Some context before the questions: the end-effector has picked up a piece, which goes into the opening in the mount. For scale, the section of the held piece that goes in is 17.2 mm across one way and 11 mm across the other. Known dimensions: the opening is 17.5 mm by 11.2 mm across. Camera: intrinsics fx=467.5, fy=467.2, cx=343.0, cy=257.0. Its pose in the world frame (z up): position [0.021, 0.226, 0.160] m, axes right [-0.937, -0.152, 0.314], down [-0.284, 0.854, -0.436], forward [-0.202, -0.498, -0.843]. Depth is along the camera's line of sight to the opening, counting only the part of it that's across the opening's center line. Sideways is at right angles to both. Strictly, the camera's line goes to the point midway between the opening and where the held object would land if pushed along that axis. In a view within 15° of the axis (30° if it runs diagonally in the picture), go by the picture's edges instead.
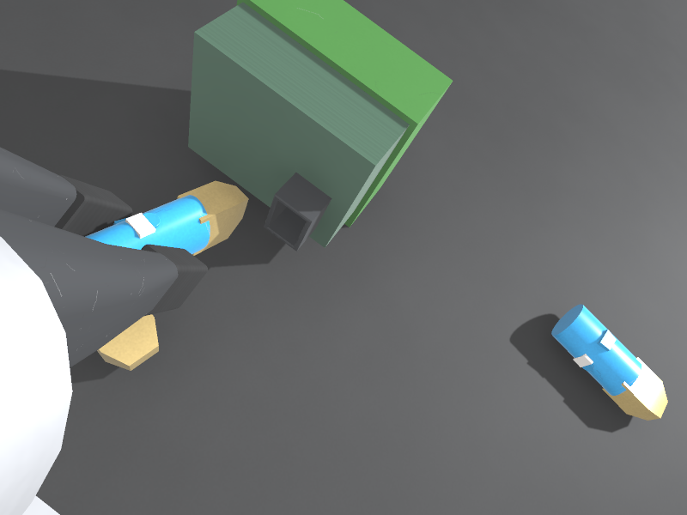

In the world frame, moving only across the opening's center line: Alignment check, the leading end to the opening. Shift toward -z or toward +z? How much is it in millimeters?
+z, 1.9 mm

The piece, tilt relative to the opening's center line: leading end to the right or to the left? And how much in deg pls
Right, 15.7°

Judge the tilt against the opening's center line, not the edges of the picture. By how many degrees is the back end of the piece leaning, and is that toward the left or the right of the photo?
15.7°, toward the left.

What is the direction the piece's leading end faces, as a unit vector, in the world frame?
[-0.59, -0.79, -0.17]

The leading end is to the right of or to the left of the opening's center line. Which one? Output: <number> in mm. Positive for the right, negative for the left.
-16.0

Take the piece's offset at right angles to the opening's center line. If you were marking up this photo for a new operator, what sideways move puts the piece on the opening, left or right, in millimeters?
Right, 16.0 mm

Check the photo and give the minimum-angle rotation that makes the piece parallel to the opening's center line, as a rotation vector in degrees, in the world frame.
[-9, 4, 14]

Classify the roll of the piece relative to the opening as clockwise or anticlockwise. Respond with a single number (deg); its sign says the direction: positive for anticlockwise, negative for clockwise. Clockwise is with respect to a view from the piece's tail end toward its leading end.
4.0

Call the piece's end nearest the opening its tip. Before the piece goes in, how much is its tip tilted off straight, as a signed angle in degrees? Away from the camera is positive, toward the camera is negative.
+6.8°

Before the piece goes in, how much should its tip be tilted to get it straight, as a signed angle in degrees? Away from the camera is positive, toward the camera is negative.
-6.8°

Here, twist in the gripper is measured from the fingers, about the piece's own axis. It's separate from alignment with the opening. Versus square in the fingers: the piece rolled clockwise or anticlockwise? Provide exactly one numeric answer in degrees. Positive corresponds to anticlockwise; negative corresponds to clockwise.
3.0

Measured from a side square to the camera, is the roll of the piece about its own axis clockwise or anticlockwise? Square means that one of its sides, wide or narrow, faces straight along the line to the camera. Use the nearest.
Anticlockwise

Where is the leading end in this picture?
(239, 202)

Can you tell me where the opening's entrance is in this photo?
(285, 224)

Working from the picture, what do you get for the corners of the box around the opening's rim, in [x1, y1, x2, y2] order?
[267, 200, 305, 246]

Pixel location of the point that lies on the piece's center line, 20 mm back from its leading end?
(189, 225)

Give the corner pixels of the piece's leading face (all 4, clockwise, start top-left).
(236, 186), (248, 198), (242, 218), (230, 205)

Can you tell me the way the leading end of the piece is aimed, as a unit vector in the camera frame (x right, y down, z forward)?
[0.62, -0.43, 0.66]

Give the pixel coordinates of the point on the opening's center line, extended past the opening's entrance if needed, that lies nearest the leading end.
(281, 229)

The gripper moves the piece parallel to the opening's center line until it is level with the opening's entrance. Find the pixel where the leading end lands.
(244, 197)

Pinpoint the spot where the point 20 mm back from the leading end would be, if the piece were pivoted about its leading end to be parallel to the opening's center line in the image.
(199, 241)
